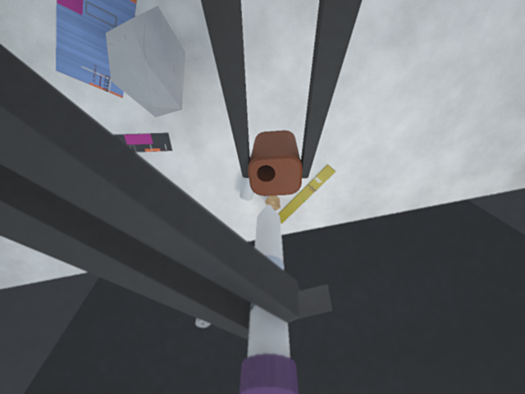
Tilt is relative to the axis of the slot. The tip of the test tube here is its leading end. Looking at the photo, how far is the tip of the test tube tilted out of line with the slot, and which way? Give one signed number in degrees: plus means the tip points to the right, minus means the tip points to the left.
-2°
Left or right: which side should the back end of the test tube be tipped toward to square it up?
Left
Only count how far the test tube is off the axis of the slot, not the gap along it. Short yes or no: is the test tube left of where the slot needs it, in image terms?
No
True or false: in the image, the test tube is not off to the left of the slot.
True
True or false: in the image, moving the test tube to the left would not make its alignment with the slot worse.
True
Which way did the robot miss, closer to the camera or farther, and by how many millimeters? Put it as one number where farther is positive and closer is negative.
+2 mm
